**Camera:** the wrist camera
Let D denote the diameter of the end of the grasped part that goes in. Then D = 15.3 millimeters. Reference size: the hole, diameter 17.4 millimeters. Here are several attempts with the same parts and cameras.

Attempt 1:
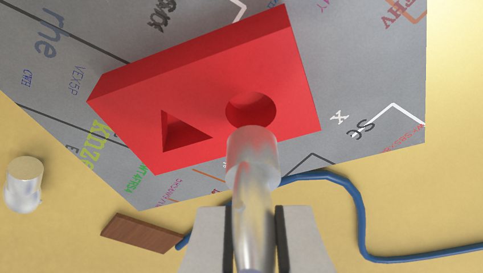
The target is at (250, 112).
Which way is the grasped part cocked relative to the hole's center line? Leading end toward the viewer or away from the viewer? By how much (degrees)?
0.0°
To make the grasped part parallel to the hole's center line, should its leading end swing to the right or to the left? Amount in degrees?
0.0°
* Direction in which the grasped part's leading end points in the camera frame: [0.00, -0.69, 0.72]
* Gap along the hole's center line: 14.5 mm

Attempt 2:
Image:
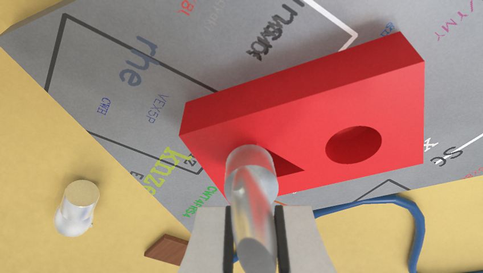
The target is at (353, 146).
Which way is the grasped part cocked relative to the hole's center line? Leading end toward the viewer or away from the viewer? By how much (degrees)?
Away, 20.5°
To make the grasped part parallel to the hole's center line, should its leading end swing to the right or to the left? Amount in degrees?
Right, 5.9°
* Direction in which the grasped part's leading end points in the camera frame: [-0.01, -0.39, 0.92]
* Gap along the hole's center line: 3.0 mm

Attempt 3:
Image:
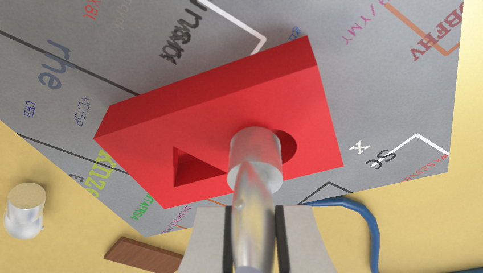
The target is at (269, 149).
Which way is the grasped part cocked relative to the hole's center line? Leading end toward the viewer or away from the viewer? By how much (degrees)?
Away, 1.7°
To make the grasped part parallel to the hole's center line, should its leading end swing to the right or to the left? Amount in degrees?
Left, 2.1°
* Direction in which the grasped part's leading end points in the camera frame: [0.04, -0.67, 0.74]
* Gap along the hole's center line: 1.1 mm

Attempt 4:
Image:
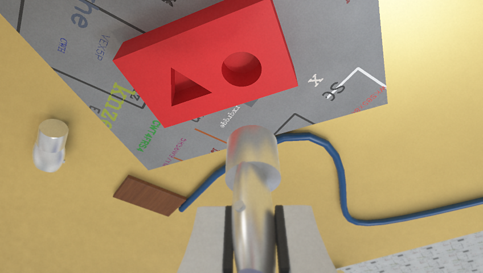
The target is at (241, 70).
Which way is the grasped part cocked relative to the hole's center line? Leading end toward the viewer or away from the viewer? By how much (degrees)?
0.0°
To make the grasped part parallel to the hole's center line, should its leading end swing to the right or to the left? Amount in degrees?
0.0°
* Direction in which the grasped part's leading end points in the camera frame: [0.00, -0.69, 0.72]
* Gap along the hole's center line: 49.3 mm

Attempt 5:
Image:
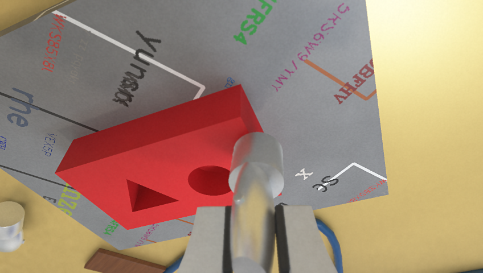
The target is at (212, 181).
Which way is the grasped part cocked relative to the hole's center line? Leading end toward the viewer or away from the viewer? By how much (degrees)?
Away, 8.0°
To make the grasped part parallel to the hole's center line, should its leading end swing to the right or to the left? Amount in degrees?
Left, 4.6°
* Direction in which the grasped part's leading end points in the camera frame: [0.08, -0.58, 0.81]
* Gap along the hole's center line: 1.9 mm
